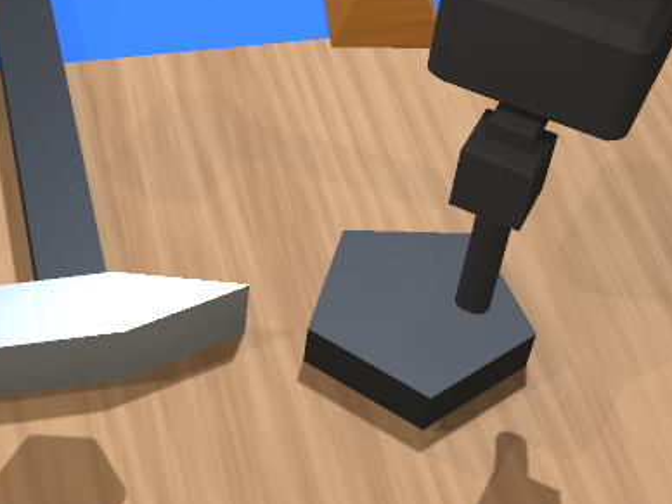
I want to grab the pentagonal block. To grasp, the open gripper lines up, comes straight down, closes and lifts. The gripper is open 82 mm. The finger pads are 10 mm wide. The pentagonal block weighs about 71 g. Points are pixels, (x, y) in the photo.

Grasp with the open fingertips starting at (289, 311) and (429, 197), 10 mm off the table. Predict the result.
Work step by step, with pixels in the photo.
Way in: clear.
The fingers overlap it by 9 mm from their tips.
They meet a corner or a slope.
That's too steep for friction to hold.
Answer: It slips out as the fingers close.
